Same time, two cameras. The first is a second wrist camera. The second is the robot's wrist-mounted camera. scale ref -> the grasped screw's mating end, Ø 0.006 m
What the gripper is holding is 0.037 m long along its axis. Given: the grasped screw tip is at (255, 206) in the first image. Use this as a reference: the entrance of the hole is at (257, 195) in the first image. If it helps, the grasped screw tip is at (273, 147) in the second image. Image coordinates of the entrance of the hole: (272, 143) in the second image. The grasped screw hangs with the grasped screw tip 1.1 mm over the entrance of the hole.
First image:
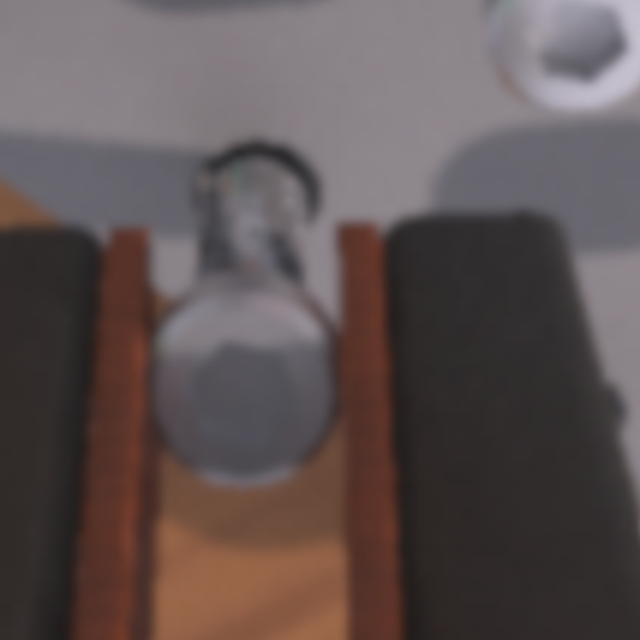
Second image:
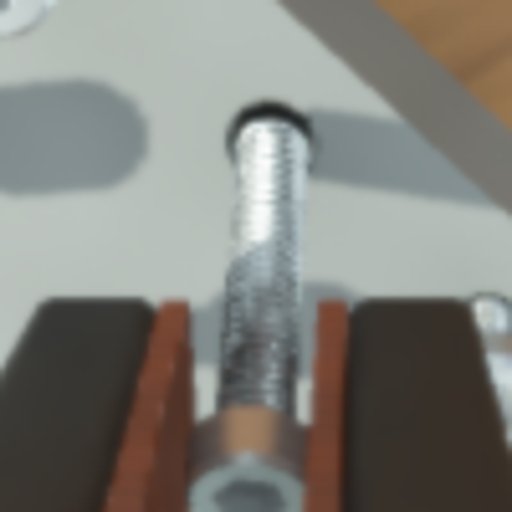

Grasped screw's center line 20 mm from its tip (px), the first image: (249, 298)
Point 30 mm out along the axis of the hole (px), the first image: (254, 530)
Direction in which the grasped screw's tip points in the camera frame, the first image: [-0.02, -0.24, 0.97]
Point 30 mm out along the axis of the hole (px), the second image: (247, 298)
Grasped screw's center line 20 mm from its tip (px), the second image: (261, 325)
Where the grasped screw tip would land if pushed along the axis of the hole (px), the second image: (273, 142)
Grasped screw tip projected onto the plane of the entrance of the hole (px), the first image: (255, 196)

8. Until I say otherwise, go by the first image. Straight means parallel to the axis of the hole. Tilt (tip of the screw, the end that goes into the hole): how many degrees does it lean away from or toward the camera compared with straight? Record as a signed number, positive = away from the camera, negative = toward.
20°

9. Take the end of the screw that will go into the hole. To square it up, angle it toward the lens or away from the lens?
Toward the lens

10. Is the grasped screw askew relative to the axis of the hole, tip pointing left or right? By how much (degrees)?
Right, 1°

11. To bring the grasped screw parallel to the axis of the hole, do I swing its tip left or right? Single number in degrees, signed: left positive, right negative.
1

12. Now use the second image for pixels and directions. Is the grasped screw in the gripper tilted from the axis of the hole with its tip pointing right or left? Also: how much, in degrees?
Left, 4°

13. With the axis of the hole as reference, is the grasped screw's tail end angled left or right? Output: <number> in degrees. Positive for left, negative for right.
-4
